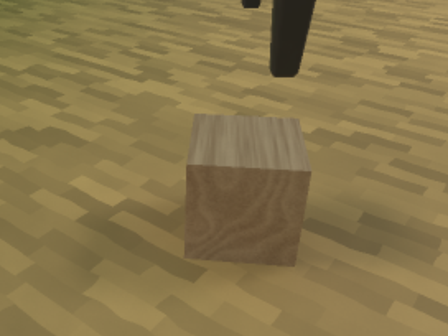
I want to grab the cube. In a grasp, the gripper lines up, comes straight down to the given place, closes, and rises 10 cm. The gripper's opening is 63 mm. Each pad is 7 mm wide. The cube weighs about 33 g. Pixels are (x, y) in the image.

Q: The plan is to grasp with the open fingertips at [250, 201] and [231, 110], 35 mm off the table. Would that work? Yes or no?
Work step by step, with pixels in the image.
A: Way in: clear.
The fingers overlap it by 3 mm from their tips.
Width at the pads: 37 mm
Once gripped, the pads press on it about 5° from head-on.
Weight: about 33 g
Center of mass: [242, 186], 2 mm horizontally from the middle of where it's gripped
The pads can hold that.
Answer: Yes
